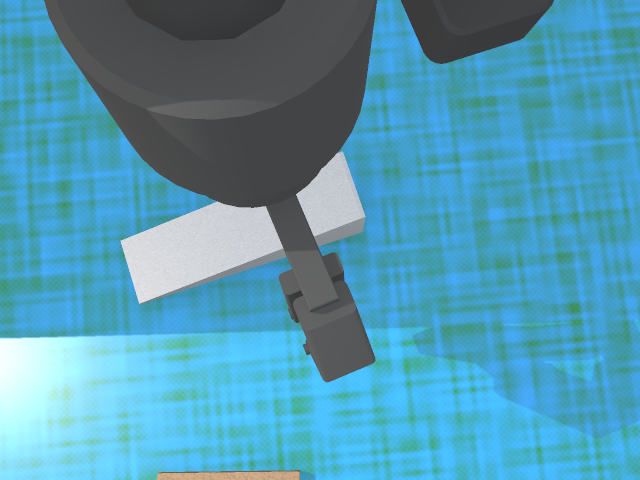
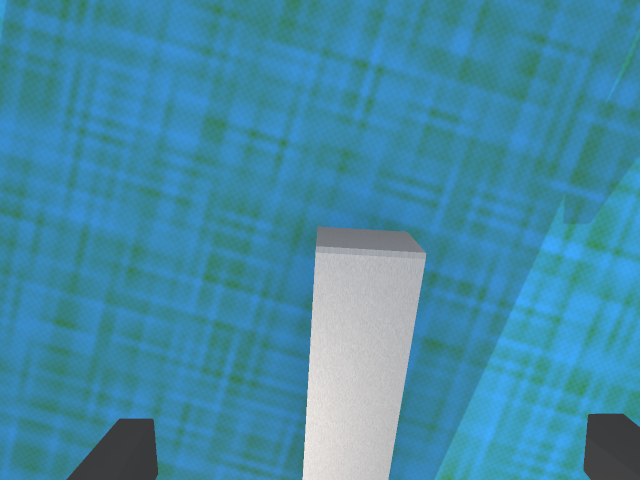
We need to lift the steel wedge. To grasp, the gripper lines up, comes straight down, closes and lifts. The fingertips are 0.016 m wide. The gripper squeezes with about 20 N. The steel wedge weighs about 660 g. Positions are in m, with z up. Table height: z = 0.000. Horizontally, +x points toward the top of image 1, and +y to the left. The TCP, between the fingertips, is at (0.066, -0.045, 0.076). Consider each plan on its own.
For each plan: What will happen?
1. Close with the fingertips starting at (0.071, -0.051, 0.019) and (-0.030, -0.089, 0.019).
A finger hits the steel wedge on the way in.
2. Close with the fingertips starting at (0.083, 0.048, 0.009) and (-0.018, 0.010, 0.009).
The fingers miss it, and close on air.
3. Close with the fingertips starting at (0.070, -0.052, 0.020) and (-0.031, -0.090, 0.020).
A finger hits the steel wedge on the way in.
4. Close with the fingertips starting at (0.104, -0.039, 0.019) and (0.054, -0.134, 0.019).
It slips out as the fingers close.
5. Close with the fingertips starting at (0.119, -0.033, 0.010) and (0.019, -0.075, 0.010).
It's held firmly, and lifts cleanly.
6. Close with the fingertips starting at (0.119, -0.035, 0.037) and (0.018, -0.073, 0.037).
The fingers miss it, and close on air.
